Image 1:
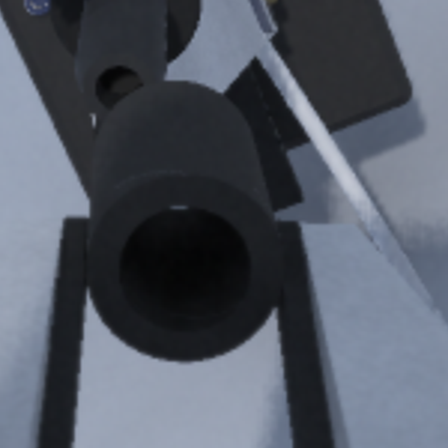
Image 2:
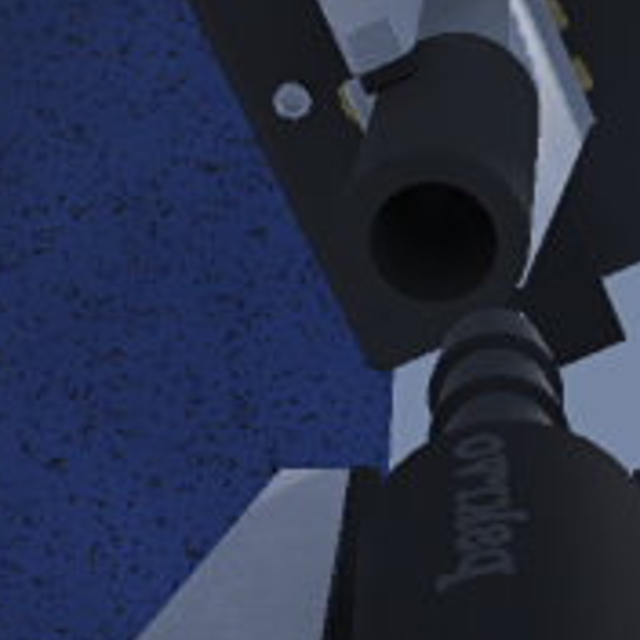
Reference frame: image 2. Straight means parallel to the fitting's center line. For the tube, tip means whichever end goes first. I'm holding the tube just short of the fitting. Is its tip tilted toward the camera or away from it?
Away from the camera.

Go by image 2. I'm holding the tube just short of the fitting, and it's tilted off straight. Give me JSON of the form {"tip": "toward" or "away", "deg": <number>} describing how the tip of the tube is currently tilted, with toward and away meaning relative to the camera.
{"tip": "away", "deg": 3}

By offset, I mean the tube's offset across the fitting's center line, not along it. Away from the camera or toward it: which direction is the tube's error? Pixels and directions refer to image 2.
Toward the camera.

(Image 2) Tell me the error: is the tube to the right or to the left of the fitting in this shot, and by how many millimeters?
To the left, 3.6 millimeters

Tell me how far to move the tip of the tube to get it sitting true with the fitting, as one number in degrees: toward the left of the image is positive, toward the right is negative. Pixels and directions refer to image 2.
-4°

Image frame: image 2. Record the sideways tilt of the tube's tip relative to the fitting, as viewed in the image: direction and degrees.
Left, 4°
